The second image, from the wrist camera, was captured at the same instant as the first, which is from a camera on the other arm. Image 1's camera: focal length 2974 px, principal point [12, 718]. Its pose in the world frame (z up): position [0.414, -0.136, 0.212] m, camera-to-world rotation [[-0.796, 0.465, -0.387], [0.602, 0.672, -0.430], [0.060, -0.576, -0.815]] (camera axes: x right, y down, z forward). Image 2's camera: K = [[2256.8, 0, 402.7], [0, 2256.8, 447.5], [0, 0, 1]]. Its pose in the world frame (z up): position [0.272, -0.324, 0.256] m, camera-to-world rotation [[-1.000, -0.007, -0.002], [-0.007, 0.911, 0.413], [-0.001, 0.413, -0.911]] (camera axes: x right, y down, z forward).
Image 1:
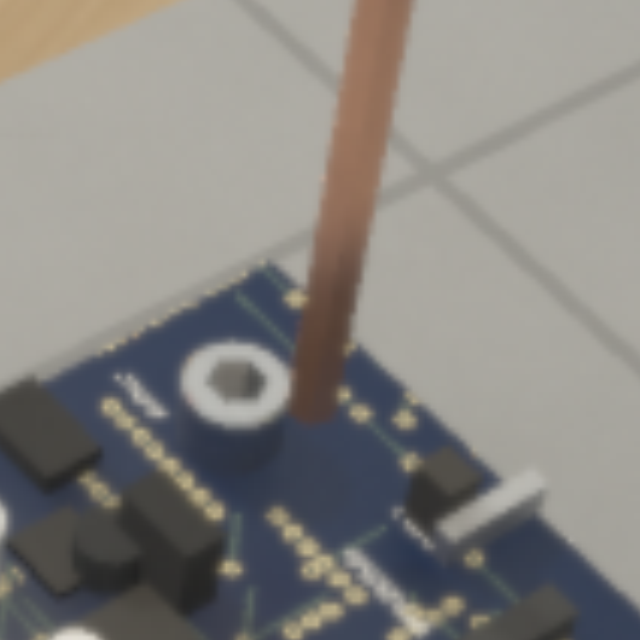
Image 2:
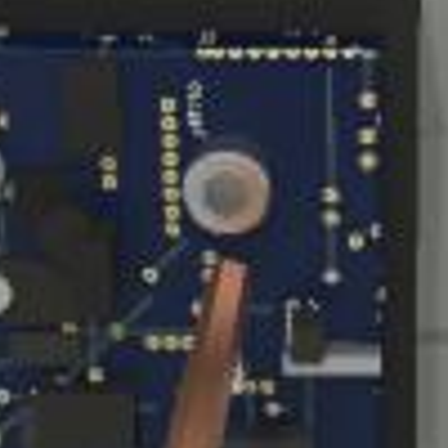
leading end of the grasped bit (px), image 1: [311, 407]
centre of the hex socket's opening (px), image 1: [237, 380]
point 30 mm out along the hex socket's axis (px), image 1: [286, 111]
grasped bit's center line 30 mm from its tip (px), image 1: [361, 124]
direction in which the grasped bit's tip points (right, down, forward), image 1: [-0.04, 0.60, 0.80]
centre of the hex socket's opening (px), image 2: [226, 195]
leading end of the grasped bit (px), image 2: [230, 279]
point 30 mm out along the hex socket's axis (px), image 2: [202, 295]
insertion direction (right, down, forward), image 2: [0.00, -0.41, 0.91]
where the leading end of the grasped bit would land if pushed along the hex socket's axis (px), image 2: [232, 266]
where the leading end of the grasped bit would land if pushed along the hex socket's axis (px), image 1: [304, 438]

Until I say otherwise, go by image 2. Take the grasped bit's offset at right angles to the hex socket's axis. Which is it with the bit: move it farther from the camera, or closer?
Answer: Move it closer to the camera, 7.6 mm.

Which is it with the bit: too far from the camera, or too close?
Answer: Too far from the camera, 7.6 mm.

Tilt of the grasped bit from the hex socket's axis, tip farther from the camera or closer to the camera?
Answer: farther

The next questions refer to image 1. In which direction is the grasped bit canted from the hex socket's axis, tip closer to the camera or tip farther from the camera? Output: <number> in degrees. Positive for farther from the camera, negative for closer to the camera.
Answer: -1
